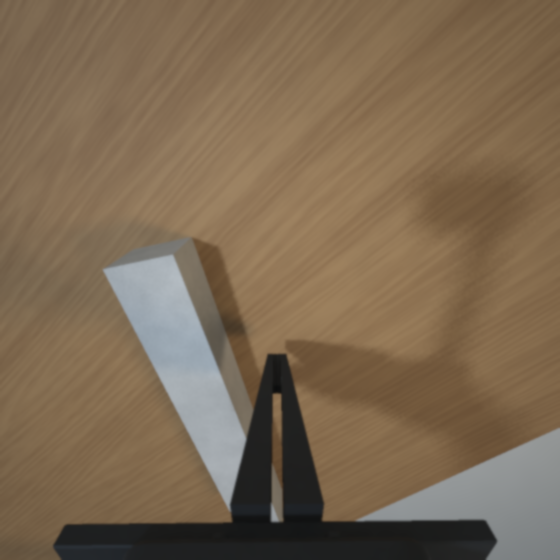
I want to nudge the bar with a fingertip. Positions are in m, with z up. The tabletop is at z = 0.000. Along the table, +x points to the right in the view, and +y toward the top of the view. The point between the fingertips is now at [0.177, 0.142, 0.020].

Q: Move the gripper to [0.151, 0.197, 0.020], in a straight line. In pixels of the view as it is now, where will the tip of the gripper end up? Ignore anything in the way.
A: [228, 277]

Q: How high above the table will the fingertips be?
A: 0.020 m

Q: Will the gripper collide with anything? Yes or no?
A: No

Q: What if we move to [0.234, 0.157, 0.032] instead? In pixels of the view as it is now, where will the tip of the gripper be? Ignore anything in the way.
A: [378, 349]

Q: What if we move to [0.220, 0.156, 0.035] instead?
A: [353, 354]

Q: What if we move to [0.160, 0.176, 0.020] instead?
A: [247, 311]

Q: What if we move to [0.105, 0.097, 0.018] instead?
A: [176, 405]
